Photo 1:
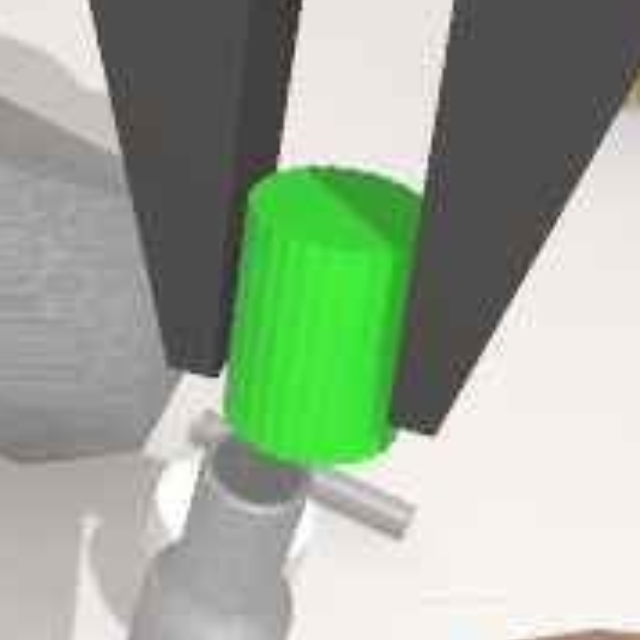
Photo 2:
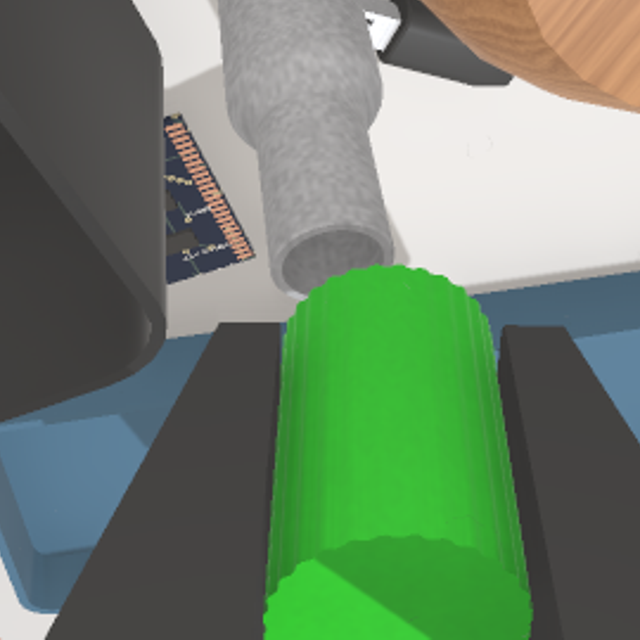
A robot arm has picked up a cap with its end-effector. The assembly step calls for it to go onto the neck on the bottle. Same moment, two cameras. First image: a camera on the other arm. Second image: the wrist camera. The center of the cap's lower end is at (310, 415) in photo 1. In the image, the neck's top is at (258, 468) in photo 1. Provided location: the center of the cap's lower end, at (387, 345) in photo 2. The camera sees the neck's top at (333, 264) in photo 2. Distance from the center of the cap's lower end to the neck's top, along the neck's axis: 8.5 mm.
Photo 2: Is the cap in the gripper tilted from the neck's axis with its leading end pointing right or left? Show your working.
Leading end at (387, 345)
20 mm back along its center line: (397, 599)
If it were straight, that would be at (444, 627)
The difference has a component of 41.7 px left
At about 16.19 px/mm, that's 41.7 / 16.19 = 2.6 mm
Its tail end leans asin(2.6 / 20) = 7° that way, so its leading end points right
Answer: Right
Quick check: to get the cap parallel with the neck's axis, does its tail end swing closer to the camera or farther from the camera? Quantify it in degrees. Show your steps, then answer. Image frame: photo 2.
If it were straight, the cap would be seen about 57° from end-on
It's seen about 46° from end-on
Its tail end leans 57 - 46 = 11° closer to the camera, so its leading end points farther from the camera
Answer: Farther, 11°
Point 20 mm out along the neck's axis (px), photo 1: (305, 317)
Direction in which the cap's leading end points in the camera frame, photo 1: [-0.05, 0.87, 0.49]
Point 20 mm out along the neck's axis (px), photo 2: (373, 503)
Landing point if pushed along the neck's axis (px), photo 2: (369, 255)
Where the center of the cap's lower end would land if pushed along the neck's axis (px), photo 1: (290, 476)
